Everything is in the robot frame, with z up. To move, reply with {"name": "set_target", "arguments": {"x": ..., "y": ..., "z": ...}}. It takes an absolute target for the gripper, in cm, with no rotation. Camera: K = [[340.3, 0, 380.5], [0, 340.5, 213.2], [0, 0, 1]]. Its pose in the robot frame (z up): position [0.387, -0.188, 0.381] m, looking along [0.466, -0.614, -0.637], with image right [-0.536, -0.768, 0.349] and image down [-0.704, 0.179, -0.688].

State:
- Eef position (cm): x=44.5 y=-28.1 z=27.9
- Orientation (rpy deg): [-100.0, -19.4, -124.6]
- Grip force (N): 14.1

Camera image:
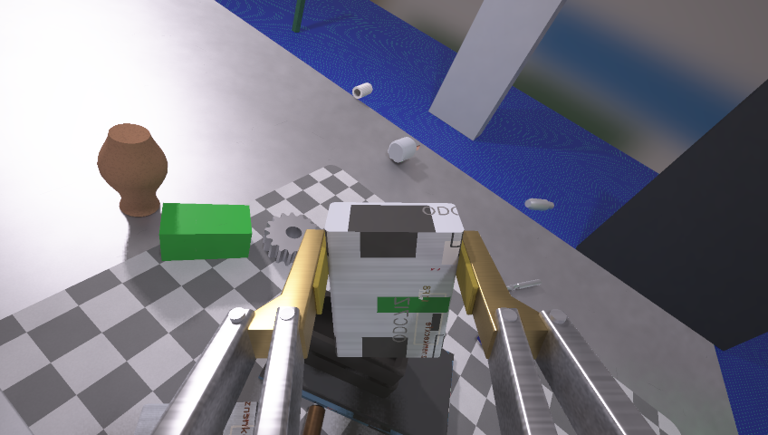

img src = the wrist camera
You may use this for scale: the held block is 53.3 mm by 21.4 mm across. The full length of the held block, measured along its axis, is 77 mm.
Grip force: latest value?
14.1 N

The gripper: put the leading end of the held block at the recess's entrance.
{"name": "set_target", "arguments": {"x": 46.0, "y": -28.0, "z": 26.1}}
